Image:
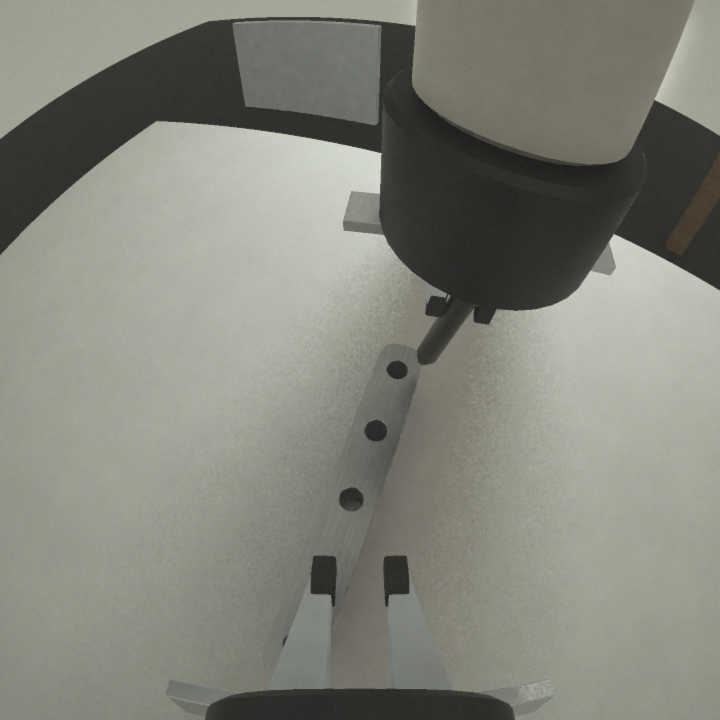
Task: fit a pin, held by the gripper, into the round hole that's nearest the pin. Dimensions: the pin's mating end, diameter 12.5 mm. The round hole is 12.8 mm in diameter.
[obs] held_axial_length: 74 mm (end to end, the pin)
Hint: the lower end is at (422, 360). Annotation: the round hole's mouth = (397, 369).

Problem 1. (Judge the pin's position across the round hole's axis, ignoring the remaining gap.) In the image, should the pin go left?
Yes
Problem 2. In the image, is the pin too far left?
No
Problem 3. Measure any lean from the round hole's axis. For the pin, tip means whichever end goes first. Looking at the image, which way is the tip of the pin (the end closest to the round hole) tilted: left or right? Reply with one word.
left
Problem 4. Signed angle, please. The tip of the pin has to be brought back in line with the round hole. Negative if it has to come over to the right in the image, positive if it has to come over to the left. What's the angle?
-11.1°
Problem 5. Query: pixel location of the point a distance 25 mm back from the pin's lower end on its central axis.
(437, 338)
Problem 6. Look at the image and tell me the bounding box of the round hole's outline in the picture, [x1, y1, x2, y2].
[387, 360, 407, 378]
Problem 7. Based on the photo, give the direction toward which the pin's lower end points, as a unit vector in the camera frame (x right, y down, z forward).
[-0.19, 0.48, 0.86]
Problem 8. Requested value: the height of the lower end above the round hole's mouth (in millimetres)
14.2 mm
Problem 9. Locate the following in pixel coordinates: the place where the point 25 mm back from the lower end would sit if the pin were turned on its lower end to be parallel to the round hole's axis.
(429, 336)
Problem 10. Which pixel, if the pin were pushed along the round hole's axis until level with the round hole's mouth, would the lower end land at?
(419, 372)
